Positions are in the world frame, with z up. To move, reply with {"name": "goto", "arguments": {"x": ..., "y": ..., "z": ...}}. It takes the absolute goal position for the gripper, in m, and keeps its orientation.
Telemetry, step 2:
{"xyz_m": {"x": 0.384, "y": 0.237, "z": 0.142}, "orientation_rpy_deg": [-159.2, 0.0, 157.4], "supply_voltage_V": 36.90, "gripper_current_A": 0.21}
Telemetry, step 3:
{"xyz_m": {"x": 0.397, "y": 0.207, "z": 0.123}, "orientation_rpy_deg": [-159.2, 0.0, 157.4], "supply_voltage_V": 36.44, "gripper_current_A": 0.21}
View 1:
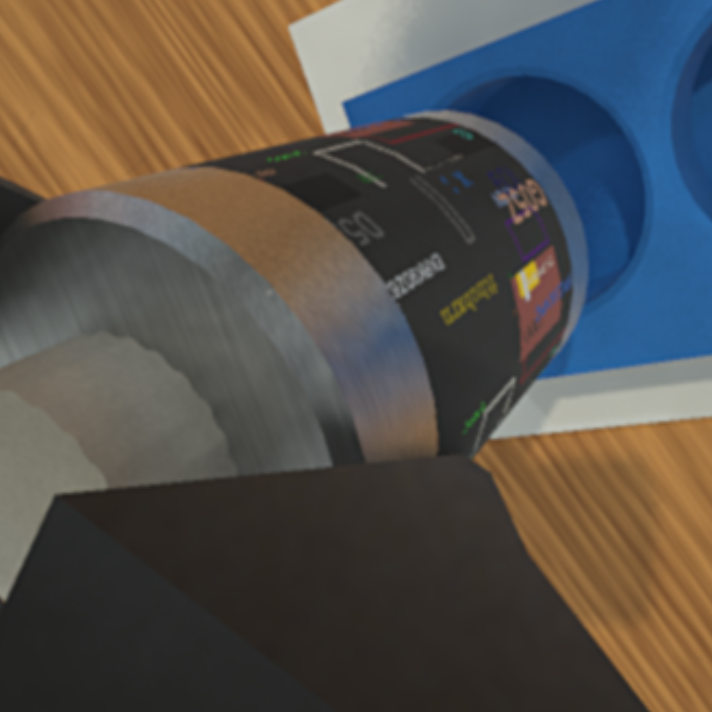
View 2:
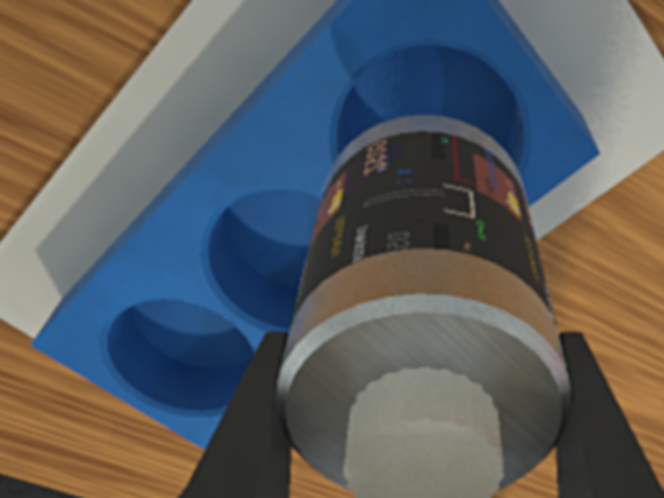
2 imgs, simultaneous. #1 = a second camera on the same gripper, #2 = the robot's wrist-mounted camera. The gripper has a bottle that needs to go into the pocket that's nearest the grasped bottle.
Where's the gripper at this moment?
{"x": 0.397, "y": 0.207, "z": 0.123}
